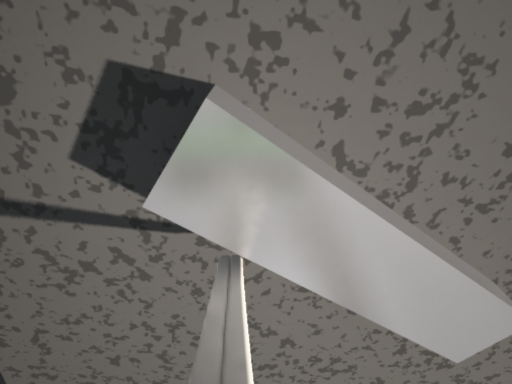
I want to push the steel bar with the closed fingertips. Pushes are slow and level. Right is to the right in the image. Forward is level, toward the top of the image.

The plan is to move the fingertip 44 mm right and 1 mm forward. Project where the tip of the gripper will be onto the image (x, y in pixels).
[326, 254]

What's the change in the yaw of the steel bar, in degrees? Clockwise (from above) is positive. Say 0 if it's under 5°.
9
